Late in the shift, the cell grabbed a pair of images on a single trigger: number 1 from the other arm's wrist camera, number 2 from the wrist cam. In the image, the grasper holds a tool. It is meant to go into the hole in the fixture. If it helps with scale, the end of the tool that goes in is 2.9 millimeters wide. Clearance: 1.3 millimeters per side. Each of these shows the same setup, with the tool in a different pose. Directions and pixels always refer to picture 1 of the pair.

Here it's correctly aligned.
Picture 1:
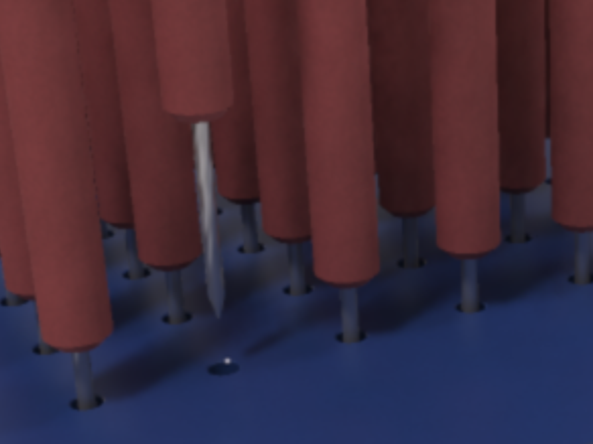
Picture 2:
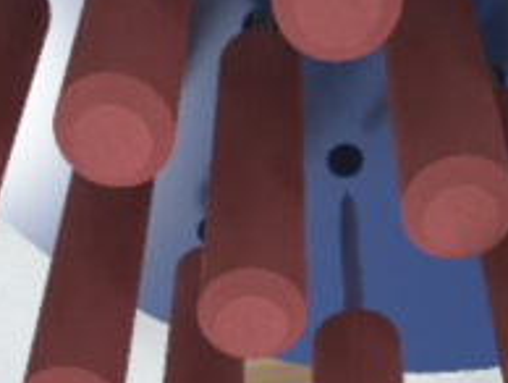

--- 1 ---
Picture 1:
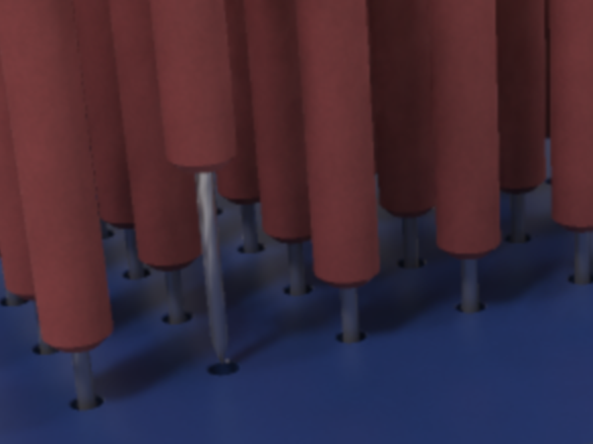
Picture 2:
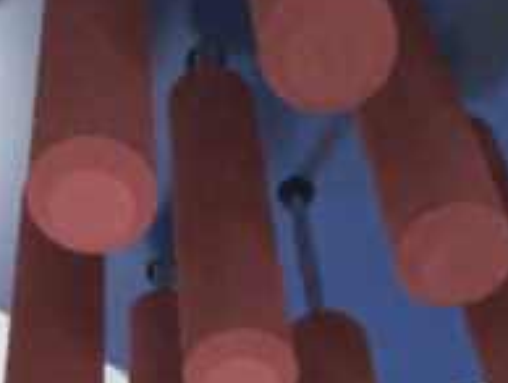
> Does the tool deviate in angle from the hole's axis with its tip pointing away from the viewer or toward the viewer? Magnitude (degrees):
0°

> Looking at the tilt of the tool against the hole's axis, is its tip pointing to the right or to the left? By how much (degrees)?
0°
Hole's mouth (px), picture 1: (223, 367)
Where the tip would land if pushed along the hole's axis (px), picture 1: (222, 366)
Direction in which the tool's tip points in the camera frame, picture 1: [0.04, 0.92, 0.39]
